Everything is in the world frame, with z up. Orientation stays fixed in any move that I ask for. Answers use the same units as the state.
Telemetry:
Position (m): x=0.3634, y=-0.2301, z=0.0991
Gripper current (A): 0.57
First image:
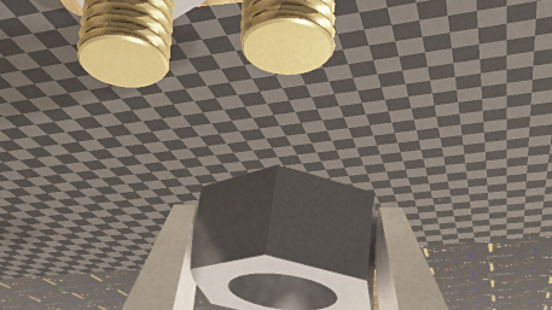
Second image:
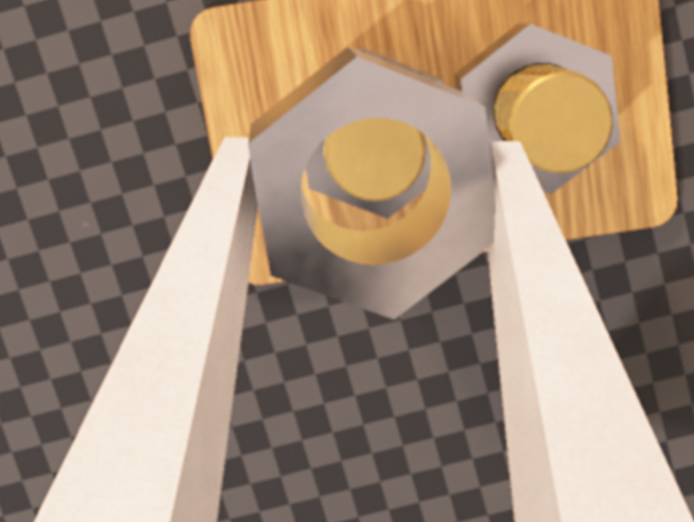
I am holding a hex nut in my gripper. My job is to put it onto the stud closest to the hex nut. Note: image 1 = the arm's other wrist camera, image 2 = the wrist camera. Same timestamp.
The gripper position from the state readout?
x=0.3634, y=-0.2301, z=0.0991

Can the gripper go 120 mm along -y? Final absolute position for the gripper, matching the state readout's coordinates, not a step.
x=0.3634, y=-0.3501, z=0.0991

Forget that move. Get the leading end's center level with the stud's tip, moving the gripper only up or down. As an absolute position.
x=0.3634, y=-0.2301, z=0.0572
